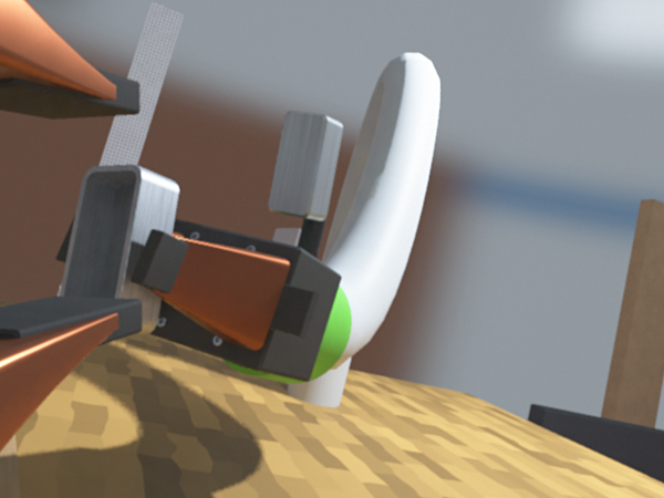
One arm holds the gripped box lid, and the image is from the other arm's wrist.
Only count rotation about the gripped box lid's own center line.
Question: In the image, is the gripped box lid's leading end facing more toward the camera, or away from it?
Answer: Toward

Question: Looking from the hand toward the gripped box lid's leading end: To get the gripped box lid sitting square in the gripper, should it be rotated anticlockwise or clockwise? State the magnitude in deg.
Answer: 10° anticlockwise
